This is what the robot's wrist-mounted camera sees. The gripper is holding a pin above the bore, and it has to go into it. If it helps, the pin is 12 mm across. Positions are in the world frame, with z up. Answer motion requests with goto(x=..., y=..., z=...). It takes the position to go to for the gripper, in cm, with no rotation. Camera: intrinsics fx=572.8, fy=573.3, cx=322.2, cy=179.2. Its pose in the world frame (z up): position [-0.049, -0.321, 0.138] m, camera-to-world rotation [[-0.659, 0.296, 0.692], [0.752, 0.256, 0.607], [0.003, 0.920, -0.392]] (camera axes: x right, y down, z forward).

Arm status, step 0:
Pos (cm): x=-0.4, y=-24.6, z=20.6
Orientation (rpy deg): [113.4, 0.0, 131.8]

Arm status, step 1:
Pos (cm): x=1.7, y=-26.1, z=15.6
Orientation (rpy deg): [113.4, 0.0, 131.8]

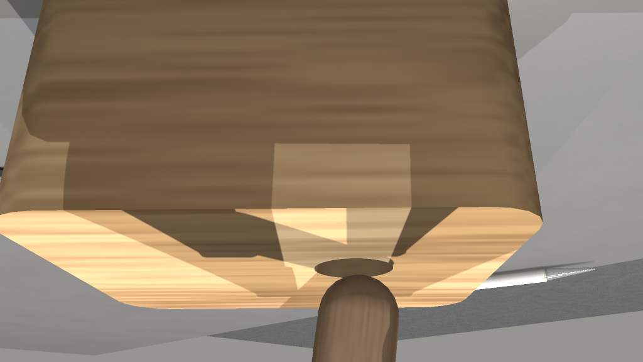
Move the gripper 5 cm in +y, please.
goto(x=1.7, y=-21.1, z=15.6)
